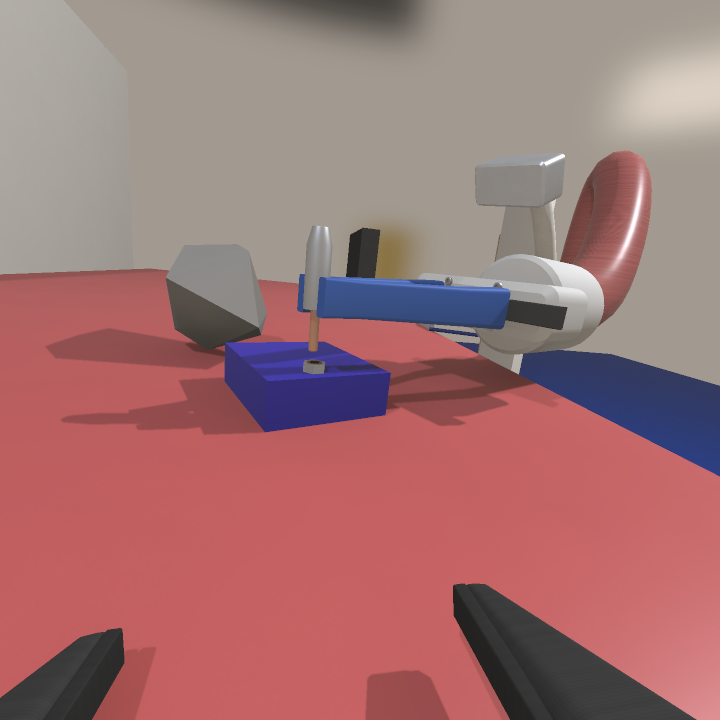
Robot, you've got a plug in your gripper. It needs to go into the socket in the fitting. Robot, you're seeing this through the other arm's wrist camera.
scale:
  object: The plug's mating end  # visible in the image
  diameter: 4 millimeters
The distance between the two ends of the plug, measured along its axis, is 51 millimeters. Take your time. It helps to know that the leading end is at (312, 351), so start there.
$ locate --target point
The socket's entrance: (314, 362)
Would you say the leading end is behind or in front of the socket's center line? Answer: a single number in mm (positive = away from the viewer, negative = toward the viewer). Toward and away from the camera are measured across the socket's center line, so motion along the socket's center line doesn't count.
0.3
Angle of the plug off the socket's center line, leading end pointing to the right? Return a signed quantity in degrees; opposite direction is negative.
0.8
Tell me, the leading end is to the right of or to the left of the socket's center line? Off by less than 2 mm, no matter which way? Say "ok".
ok
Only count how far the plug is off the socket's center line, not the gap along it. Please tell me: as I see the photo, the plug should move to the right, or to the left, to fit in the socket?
To the right
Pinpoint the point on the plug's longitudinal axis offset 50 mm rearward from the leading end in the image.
(320, 229)
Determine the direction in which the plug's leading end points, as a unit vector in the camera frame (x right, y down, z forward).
[-0.09, 0.97, 0.21]
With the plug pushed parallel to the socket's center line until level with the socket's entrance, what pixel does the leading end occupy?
(311, 361)
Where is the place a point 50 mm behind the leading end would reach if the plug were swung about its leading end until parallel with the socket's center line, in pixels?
(322, 229)
